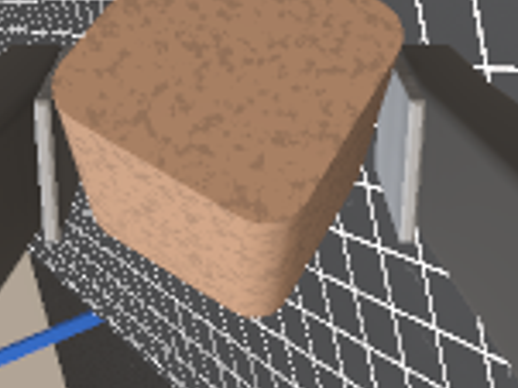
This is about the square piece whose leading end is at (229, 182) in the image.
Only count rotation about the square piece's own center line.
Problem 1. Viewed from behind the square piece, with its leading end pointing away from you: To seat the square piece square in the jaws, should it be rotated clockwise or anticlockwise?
anticlockwise
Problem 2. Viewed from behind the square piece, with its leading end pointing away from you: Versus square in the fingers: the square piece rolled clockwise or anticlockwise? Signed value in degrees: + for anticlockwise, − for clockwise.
-31.8
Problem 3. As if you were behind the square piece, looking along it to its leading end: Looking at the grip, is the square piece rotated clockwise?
yes
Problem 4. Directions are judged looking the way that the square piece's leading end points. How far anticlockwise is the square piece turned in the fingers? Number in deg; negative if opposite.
-31.8
